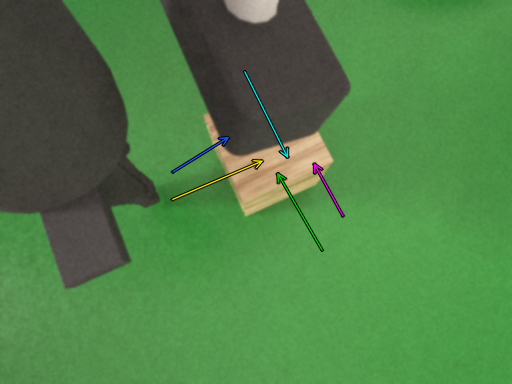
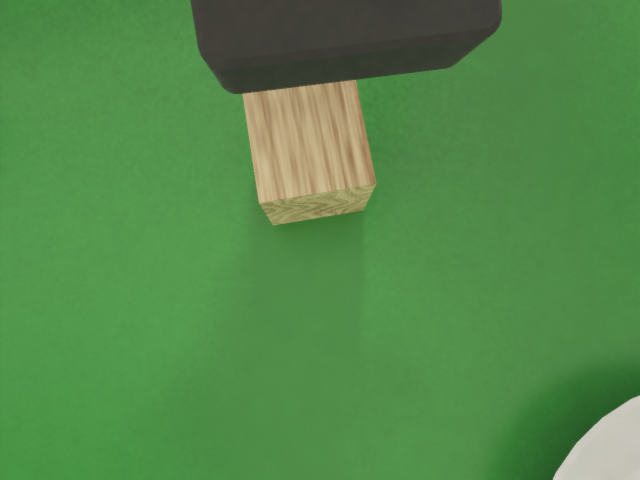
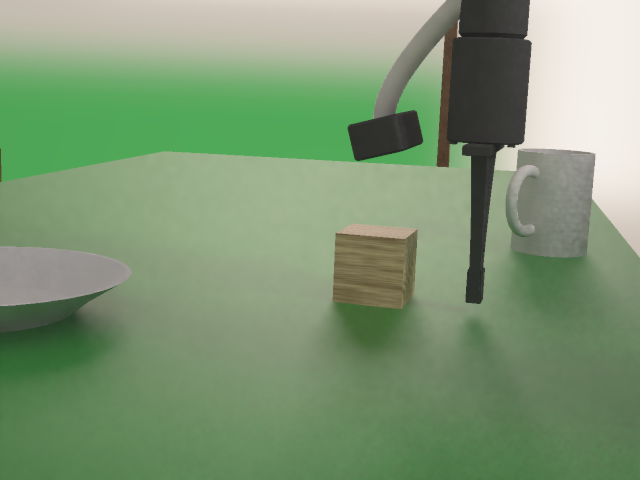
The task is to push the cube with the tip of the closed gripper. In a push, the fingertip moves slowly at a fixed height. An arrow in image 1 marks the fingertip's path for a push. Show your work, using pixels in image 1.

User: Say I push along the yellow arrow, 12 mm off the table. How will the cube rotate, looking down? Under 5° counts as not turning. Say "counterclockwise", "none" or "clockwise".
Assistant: Center of mass: (265, 153)
Path: (172, 199) to (261, 161)
The line of the push goes through the center of mass.
That leaves almost no lever to turn it.
Answer: none
